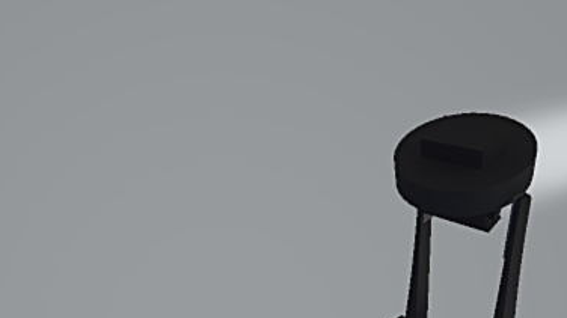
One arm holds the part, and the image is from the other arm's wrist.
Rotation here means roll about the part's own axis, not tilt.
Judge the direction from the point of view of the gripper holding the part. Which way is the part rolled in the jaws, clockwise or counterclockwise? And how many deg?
clockwise, 13°

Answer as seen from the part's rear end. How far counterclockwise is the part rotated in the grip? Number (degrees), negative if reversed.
-13

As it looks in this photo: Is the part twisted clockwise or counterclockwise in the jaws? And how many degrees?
counterclockwise, 13°
